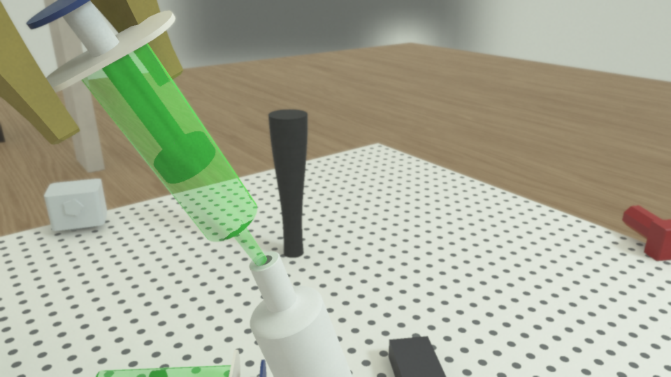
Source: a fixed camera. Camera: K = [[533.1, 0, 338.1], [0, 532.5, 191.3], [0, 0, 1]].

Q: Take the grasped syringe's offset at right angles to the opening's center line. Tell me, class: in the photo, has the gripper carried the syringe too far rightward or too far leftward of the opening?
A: It has carried it too far leftward.
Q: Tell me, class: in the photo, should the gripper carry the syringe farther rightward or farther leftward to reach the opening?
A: It should carry it farther rightward.
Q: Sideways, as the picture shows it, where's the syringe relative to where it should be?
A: Too far left
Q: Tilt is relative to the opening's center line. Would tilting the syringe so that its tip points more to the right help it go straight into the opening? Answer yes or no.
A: no
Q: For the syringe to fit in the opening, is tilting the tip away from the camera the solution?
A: No
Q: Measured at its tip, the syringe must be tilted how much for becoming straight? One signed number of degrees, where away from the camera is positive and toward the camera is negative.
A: -7°
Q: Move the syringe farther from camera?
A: Yes
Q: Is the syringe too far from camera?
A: No
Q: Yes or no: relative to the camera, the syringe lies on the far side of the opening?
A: No
